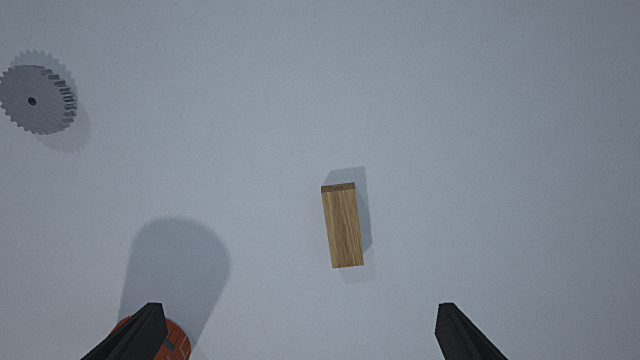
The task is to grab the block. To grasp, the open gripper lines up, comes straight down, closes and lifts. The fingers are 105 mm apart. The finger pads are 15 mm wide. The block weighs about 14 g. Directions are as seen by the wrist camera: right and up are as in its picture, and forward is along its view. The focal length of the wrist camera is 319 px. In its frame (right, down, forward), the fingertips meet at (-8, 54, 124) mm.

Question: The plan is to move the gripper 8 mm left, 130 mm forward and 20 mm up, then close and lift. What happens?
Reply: It's held firmly, and lifts cleanly.

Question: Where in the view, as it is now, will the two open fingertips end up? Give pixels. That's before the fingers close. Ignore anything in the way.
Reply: (234, 222) and (366, 221)

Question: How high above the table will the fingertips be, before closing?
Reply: 5 mm

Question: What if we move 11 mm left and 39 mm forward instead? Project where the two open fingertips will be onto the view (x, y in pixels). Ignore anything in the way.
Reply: (181, 285) and (386, 285)

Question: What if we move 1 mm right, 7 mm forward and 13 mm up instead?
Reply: (176, 279) and (431, 279)

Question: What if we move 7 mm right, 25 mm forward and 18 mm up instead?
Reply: (206, 256) and (431, 256)

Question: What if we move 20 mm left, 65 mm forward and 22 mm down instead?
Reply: (185, 306) and (361, 307)
